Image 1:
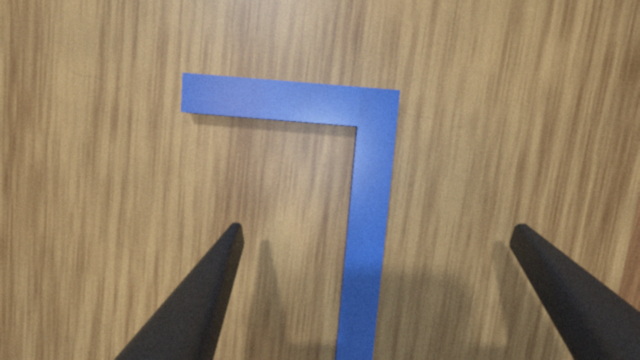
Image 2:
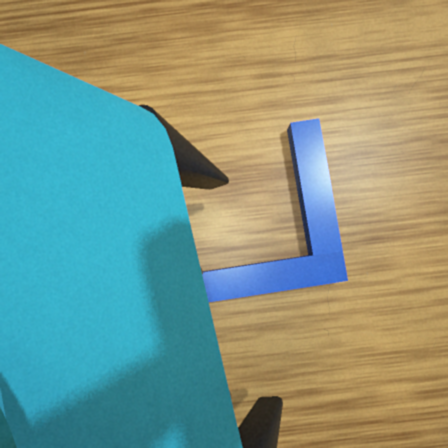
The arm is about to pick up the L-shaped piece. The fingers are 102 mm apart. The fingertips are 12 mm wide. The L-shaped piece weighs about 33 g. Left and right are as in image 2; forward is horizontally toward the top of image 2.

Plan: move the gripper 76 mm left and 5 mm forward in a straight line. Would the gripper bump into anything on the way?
No.
